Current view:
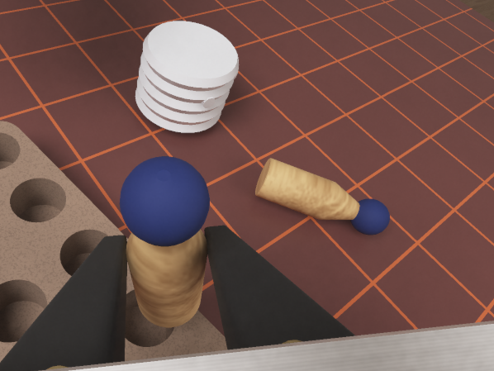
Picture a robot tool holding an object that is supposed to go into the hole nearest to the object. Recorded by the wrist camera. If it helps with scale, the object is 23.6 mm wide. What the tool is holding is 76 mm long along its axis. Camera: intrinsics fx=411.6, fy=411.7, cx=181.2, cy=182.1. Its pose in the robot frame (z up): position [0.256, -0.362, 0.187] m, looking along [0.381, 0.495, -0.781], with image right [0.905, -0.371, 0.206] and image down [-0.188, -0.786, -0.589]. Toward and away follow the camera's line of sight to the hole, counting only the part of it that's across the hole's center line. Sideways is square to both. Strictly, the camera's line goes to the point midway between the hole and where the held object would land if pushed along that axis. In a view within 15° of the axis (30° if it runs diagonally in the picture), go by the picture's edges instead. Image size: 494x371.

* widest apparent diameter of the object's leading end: 61 px
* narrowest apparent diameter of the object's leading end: 60 px
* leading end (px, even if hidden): [169, 295]
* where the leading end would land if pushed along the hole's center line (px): [160, 311]

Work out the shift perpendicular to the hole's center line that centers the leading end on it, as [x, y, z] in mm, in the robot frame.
[-6.0, 0.3, 0.0]

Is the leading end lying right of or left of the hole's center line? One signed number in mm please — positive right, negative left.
4.6

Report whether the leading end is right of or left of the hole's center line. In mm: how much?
right, 4.6 mm

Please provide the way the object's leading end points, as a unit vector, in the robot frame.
[0.20, -0.03, -0.98]

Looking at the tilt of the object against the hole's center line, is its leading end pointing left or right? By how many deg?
right, 9.4°

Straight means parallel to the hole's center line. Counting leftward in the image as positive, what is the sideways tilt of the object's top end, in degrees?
9.4°

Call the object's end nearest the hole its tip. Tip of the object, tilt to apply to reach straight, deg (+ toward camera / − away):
6.9°

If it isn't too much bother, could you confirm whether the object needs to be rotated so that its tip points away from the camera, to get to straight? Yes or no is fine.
No
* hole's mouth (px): [146, 315]
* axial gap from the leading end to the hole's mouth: 17.9 mm
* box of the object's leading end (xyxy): [138, 266, 199, 326]

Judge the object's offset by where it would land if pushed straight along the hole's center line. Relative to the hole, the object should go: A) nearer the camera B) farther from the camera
A

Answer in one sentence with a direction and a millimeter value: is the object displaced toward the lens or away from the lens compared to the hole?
It is displaced 4.0 mm away from the lens.
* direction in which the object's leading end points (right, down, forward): [-0.01, 0.56, 0.83]
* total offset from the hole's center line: 6.0 mm
